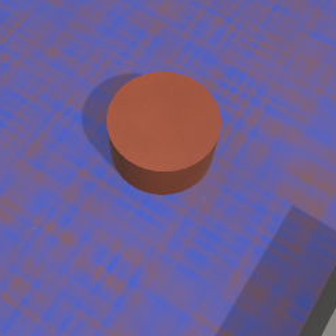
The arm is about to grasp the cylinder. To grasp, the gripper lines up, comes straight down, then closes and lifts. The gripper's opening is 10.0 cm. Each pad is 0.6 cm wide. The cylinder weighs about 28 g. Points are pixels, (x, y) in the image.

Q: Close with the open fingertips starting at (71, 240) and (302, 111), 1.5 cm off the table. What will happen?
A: It slips out as the fingers close.
